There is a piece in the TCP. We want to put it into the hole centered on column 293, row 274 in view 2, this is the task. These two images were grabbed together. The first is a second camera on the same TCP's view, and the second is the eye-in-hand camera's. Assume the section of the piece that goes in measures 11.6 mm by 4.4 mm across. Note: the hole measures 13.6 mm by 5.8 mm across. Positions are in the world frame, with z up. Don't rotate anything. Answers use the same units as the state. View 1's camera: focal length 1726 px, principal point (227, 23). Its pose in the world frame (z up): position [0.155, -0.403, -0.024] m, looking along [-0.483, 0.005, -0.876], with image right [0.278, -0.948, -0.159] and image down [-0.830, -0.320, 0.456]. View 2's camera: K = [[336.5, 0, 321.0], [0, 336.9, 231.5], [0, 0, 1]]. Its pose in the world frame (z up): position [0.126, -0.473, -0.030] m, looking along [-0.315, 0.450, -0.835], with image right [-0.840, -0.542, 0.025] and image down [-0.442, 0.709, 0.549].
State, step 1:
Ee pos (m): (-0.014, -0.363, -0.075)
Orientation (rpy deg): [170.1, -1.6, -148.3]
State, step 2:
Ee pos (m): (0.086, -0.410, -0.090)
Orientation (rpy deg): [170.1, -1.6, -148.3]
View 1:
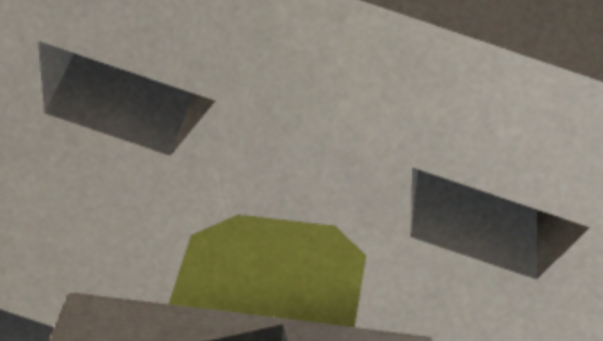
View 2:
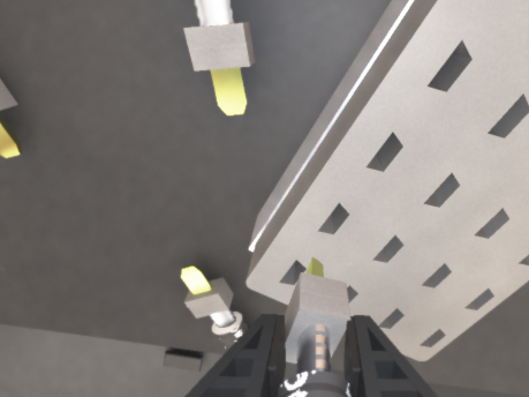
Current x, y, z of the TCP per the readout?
(0.086, -0.410, -0.090)
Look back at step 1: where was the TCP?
(-0.014, -0.363, -0.075)
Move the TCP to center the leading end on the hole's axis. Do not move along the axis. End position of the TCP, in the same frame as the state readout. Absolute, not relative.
(0.086, -0.396, -0.090)
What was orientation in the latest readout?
[170.1, -1.6, -148.3]
